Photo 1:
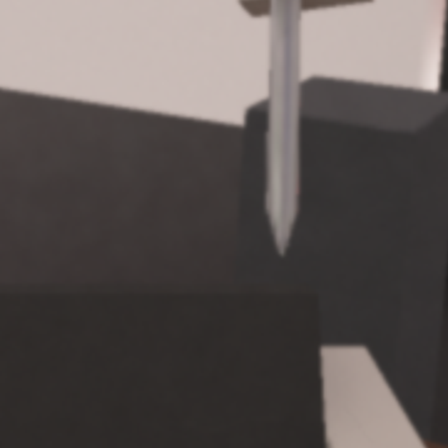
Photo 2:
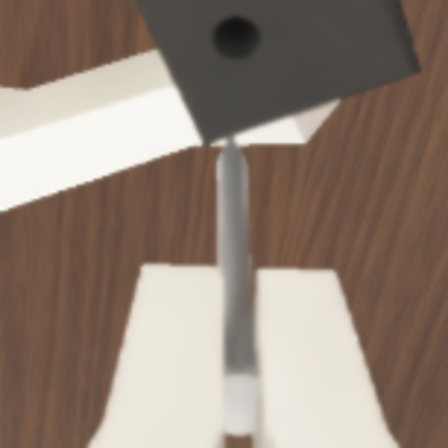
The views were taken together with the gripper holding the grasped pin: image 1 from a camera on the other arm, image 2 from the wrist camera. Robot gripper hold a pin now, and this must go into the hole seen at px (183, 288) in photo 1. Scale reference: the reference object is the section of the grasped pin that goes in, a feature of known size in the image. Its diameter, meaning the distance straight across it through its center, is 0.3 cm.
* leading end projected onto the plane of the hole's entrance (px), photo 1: (282, 285)
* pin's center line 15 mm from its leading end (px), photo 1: (284, 101)
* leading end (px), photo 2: (231, 136)
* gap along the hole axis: 3 mm
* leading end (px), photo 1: (281, 254)
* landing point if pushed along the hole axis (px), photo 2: (230, 121)
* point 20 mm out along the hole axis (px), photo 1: (178, 90)
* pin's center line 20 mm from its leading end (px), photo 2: (235, 269)
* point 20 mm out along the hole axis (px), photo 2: (241, 144)
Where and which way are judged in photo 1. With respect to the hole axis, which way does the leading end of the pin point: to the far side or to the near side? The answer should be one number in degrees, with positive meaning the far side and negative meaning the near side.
1
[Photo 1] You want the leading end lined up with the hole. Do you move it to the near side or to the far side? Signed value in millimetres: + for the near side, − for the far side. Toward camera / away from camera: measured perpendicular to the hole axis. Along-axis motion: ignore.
-3
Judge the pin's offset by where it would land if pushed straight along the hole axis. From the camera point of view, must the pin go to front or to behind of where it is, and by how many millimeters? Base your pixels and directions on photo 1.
To behind, 3 mm
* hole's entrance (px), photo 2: (236, 38)
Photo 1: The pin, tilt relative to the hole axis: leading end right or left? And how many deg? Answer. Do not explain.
4 degrees left
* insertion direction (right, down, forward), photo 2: [0.03, -0.40, 0.92]
